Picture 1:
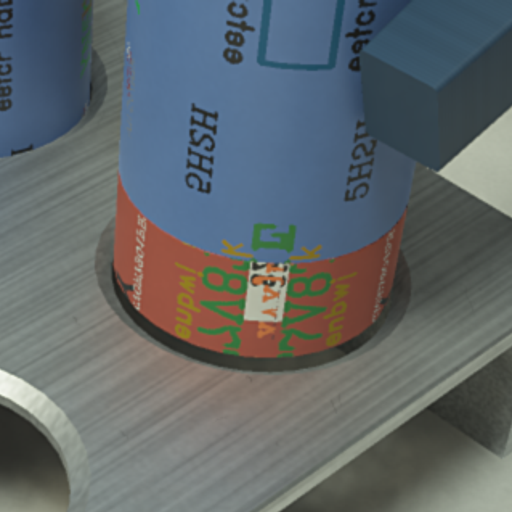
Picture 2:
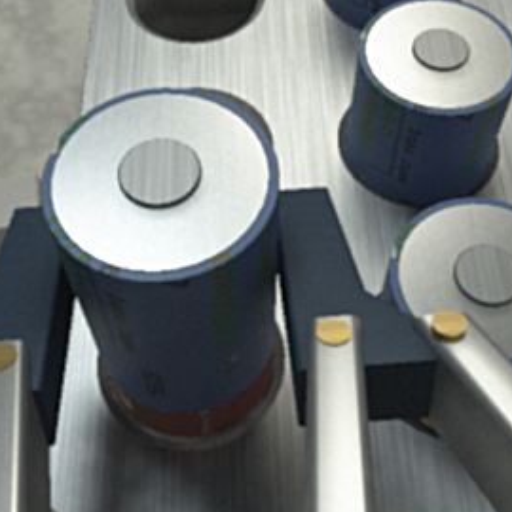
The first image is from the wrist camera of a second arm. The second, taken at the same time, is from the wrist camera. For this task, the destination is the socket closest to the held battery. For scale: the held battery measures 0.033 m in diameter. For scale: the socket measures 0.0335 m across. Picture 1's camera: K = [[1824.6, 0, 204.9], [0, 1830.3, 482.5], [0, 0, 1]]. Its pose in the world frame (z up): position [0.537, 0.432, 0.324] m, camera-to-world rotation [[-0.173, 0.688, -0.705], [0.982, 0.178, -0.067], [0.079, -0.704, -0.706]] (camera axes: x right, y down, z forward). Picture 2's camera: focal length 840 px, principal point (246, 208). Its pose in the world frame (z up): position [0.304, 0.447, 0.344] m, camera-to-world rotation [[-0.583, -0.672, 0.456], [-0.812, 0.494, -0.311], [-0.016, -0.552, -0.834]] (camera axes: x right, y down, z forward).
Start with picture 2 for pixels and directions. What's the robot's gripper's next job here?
It's lined up and straight, so slide it straight in.
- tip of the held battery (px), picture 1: (253, 267)
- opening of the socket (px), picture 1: (253, 268)
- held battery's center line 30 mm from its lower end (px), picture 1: (280, 44)
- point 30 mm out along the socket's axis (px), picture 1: (281, 45)
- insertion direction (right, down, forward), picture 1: [-0.08, 0.70, 0.71]
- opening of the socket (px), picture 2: (191, 357)
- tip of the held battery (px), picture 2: (191, 356)
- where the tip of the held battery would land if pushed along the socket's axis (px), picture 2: (191, 356)
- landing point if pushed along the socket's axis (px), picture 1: (252, 268)
